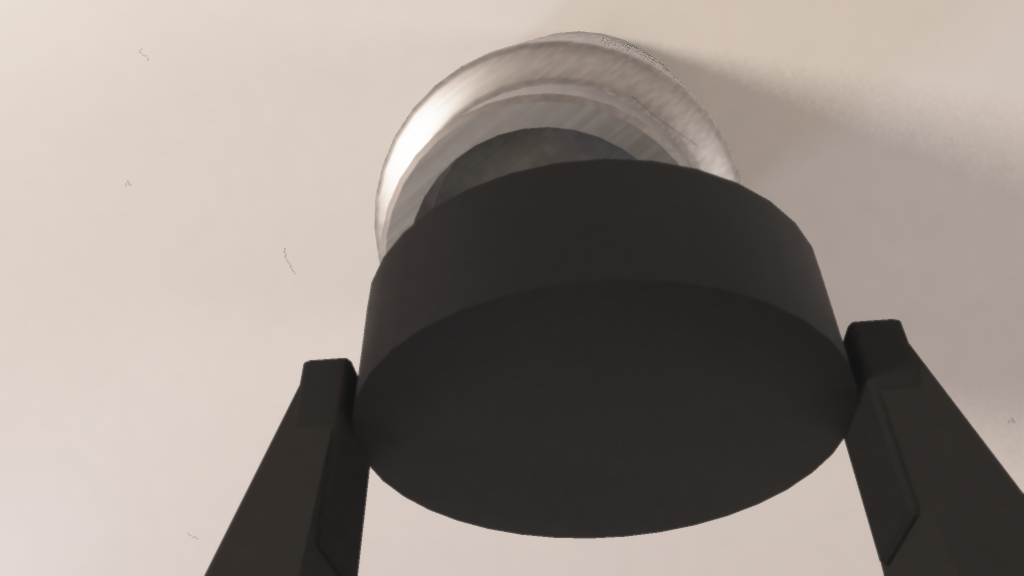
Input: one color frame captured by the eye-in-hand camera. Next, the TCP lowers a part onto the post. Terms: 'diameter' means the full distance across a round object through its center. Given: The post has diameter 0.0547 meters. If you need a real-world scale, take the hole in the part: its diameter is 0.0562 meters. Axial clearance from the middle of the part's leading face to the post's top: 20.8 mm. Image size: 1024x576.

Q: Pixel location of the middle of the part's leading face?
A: (591,324)

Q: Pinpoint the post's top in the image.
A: (546,268)

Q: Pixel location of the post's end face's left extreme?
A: (386,241)

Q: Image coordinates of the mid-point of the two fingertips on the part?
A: (595,371)

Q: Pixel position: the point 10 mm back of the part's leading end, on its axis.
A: (596,387)

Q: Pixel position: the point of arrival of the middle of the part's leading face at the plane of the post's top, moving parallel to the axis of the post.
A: (594,279)

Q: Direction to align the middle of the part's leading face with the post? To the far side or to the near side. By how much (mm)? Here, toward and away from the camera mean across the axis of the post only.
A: 0.4 mm to the near side

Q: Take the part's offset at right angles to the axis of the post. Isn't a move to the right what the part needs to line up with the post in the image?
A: No

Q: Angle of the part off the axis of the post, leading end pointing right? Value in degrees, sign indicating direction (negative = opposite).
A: -10.4

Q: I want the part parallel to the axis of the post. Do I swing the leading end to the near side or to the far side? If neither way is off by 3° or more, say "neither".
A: Far side

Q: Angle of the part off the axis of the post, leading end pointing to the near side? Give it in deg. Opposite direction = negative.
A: 31.7
